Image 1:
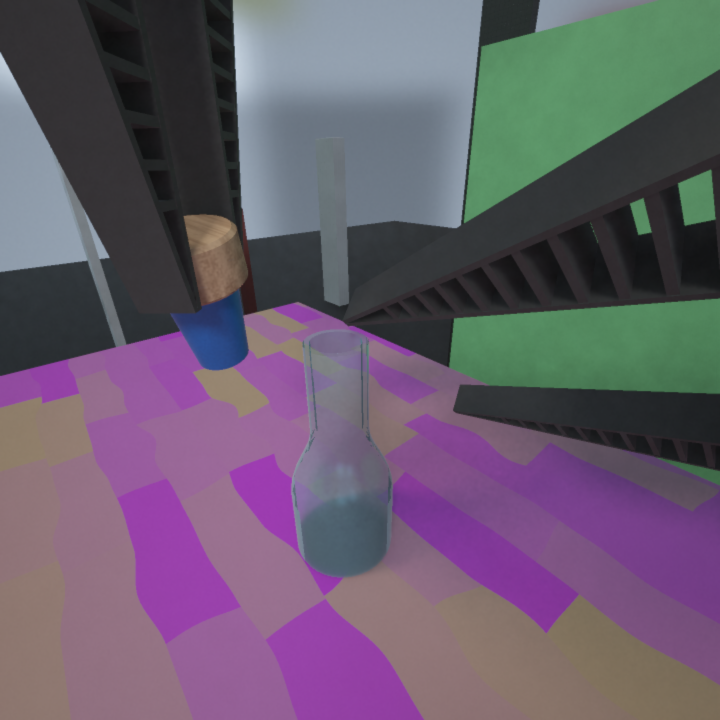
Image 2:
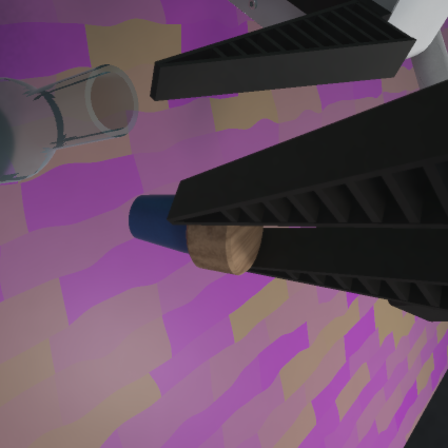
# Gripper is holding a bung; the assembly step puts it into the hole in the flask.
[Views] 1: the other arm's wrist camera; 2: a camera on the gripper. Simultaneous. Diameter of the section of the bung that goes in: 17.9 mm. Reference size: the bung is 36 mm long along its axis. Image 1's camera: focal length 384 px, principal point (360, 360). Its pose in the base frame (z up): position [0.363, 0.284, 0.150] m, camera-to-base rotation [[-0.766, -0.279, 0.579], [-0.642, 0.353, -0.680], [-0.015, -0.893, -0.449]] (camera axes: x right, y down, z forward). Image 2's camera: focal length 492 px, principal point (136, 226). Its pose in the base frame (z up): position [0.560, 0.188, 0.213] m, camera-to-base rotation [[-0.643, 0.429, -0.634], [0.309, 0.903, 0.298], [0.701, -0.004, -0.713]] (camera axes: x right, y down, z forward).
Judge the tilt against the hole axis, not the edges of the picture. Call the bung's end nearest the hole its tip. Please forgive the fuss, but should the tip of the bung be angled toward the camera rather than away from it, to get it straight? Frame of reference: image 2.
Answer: No
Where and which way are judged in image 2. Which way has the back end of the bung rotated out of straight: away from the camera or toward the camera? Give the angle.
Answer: Away from the camera, 9°
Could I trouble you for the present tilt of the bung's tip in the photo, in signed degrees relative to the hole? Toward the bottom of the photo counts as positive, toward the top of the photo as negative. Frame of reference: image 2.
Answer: -9°
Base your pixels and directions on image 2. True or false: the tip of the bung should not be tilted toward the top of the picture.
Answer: True
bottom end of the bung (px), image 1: (224, 354)
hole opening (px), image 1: (335, 341)
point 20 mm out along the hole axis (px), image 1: (332, 285)
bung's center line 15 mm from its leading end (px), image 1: (208, 310)
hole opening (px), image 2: (113, 101)
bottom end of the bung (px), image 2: (141, 217)
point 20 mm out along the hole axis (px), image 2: (159, 88)
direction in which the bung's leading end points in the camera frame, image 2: [-0.82, -0.13, 0.56]
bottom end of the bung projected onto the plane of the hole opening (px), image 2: (128, 217)
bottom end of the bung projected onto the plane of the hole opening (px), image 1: (227, 372)
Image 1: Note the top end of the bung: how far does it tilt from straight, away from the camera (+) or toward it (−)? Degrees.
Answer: -12°
